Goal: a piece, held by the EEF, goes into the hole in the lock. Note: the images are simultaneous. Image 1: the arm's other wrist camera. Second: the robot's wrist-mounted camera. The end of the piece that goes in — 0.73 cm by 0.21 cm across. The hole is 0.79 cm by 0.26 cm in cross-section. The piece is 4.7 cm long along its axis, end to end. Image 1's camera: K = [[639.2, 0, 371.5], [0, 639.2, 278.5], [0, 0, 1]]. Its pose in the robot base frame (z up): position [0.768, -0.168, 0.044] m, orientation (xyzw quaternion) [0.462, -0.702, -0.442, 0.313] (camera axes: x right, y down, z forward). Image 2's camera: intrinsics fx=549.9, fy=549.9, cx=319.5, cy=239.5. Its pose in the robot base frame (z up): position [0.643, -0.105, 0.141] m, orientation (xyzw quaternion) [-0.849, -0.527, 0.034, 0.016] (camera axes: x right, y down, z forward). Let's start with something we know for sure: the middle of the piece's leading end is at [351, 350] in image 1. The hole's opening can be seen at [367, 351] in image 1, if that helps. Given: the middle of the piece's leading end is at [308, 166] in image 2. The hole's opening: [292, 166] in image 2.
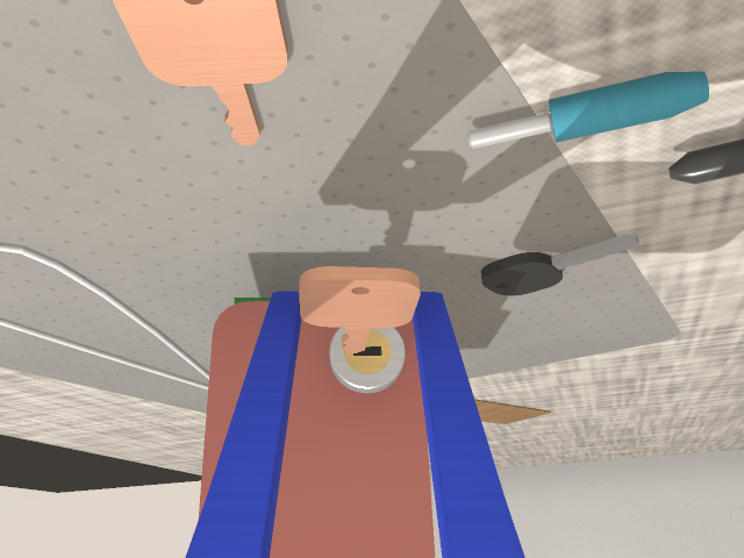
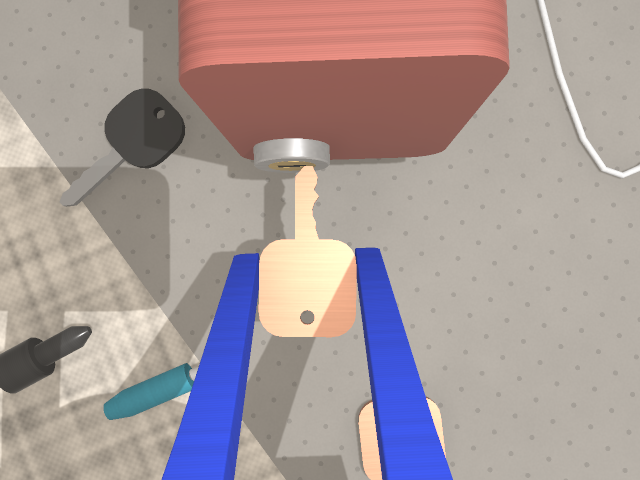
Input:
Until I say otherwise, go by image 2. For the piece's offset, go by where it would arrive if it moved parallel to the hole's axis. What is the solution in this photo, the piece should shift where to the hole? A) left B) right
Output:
A
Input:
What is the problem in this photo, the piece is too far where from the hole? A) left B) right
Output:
B
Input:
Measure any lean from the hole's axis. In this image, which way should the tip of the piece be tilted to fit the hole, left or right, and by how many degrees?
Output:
Left, 2 degrees
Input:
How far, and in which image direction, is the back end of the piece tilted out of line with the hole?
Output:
2° to the left
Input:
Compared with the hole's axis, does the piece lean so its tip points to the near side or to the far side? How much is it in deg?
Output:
Near side, 2°
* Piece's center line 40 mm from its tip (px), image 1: [359, 288]
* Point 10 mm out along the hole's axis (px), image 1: [369, 339]
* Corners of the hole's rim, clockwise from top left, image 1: [353, 346], [381, 346], [381, 355], [353, 355]
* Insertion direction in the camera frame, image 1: [-0.05, 0.41, 0.91]
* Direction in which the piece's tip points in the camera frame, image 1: [-0.08, 0.44, 0.89]
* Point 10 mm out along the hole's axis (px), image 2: [292, 201]
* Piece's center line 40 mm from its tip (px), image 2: [307, 309]
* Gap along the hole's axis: 0.2 mm
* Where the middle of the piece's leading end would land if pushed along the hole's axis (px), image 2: [308, 165]
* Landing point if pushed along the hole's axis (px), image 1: [351, 350]
